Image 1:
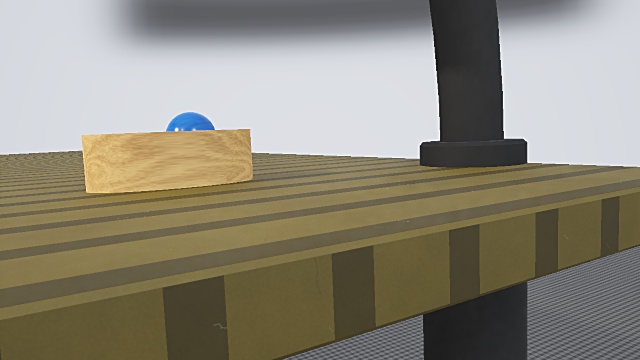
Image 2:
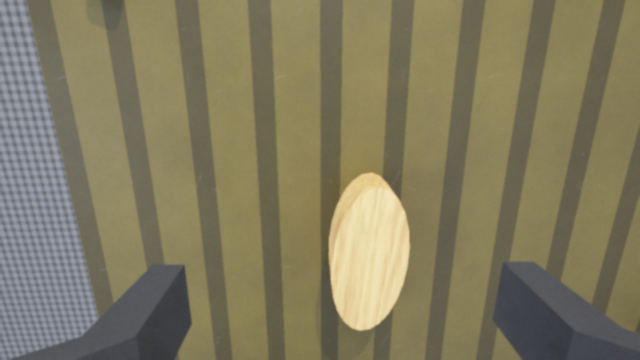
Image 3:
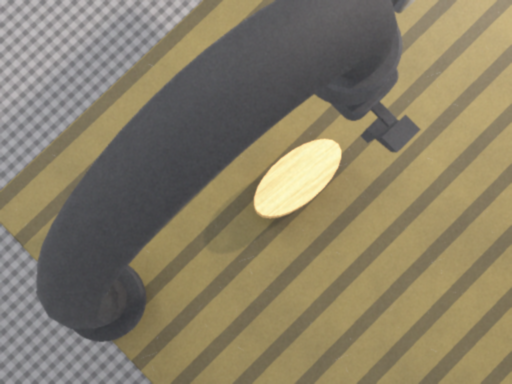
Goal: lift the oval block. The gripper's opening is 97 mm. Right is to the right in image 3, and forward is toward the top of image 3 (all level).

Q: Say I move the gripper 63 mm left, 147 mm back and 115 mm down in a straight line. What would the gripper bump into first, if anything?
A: Nothing
